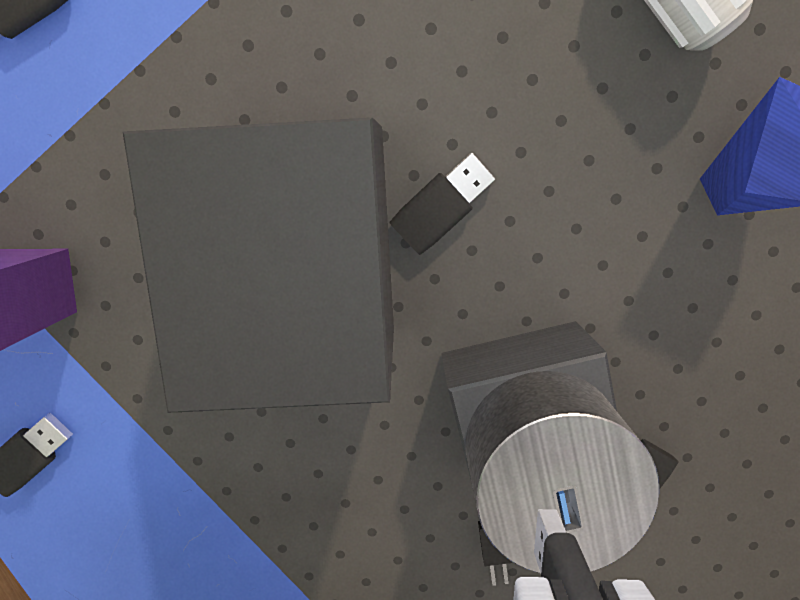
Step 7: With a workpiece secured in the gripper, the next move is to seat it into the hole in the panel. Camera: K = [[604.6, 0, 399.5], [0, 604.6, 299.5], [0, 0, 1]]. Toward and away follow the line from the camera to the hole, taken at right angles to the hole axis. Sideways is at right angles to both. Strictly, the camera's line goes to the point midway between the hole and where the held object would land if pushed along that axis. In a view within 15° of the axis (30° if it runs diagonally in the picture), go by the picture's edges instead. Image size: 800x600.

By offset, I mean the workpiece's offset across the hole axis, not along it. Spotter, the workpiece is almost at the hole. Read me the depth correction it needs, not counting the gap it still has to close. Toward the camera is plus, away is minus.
-11.8 mm
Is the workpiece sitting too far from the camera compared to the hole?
No
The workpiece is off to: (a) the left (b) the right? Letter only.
a
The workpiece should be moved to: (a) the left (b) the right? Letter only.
b
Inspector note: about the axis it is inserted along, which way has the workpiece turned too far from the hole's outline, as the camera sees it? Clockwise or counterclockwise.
clockwise
